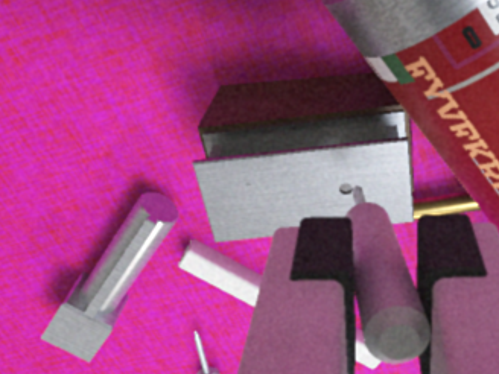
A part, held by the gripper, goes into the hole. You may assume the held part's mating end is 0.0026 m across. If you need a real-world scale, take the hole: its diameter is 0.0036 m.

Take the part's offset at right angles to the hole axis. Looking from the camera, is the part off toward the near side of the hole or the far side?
Near side
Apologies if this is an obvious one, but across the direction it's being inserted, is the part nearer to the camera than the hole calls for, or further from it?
nearer
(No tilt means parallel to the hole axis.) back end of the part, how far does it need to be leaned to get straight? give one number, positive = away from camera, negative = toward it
+12°
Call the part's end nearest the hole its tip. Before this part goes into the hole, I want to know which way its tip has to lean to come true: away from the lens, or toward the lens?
Toward the lens
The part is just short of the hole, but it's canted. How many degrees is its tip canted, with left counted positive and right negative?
+4°
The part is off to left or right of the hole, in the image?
Right
